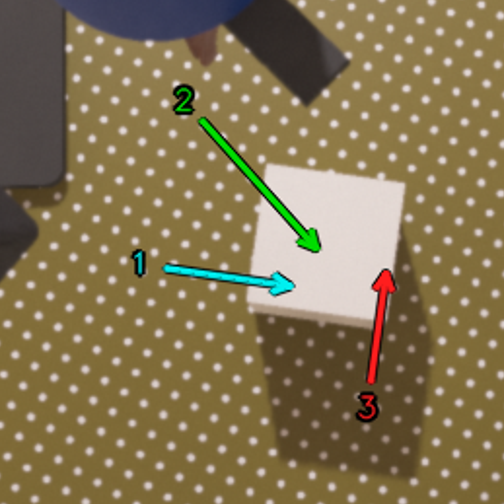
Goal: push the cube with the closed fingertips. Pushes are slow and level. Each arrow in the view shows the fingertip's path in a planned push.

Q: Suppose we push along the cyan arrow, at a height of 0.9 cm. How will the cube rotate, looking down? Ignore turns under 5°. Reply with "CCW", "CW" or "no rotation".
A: CCW
